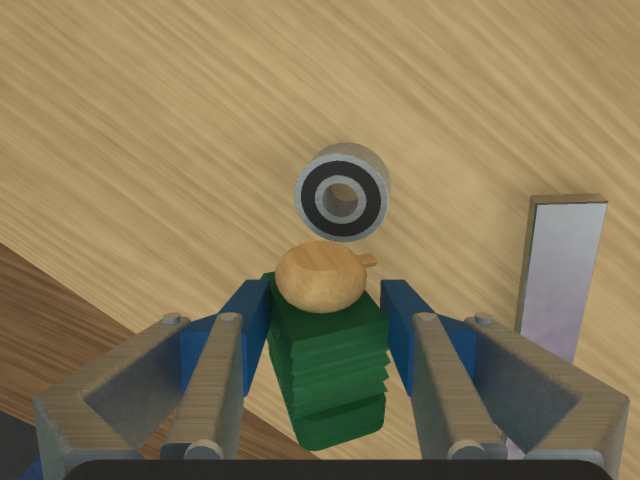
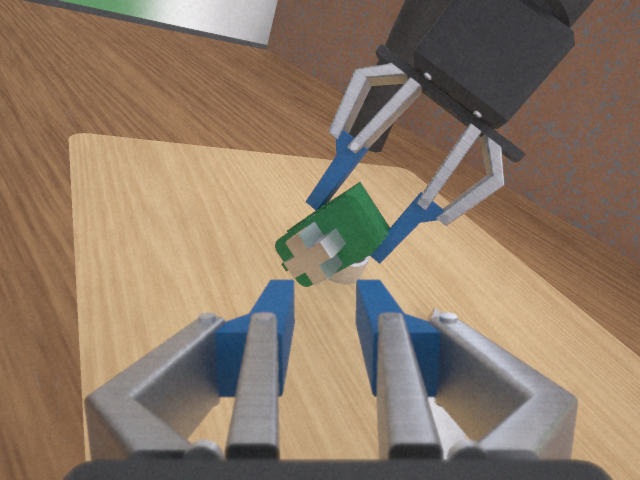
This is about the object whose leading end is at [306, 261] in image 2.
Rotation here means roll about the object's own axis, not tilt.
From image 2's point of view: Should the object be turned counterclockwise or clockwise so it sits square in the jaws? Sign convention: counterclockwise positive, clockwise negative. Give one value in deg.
19

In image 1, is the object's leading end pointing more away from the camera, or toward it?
Away
